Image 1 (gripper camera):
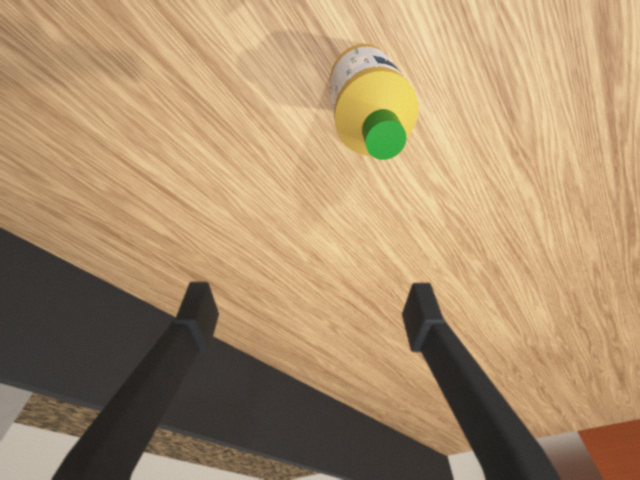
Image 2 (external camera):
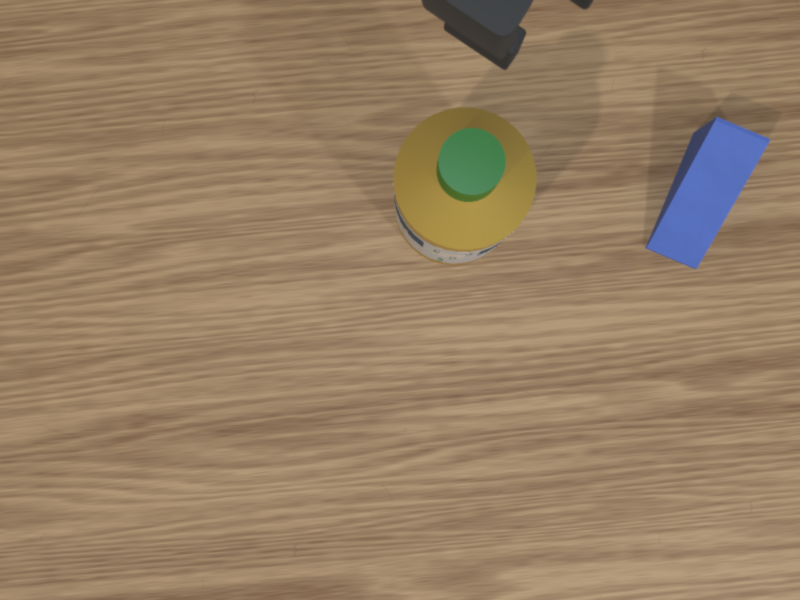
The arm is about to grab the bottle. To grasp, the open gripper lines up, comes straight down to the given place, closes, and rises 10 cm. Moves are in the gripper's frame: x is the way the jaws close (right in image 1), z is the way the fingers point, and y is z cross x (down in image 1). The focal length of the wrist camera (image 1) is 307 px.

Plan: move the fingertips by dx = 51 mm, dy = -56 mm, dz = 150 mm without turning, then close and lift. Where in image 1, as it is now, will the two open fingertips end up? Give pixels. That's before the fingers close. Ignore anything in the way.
[331, 59] and [450, 61]

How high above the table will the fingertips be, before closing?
121 mm

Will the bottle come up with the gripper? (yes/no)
no
